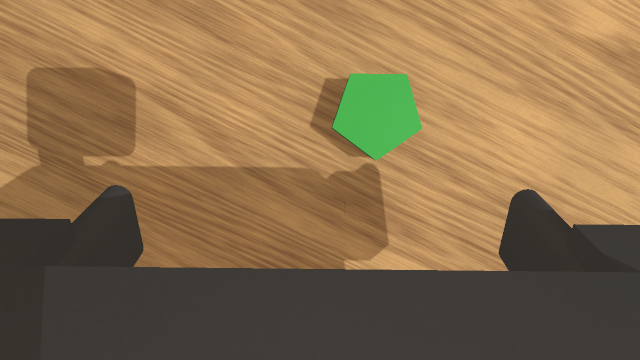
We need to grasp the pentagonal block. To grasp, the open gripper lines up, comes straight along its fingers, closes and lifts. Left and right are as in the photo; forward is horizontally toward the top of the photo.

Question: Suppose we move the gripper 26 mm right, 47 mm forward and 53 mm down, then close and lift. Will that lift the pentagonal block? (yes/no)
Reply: yes

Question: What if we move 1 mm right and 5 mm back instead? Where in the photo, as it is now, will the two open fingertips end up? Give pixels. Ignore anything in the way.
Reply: (145, 235) and (504, 239)

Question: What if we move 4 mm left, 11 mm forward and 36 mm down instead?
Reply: (173, 167) and (447, 169)

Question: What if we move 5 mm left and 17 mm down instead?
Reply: (149, 208) and (463, 211)

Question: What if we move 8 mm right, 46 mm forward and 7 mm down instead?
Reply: (172, 50) and (526, 53)

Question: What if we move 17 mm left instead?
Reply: (78, 219) and (440, 223)

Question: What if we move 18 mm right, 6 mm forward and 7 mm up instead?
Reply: (200, 203) and (588, 207)

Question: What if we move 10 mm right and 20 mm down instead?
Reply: (198, 206) and (505, 209)

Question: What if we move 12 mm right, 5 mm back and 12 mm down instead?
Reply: (199, 226) and (524, 229)
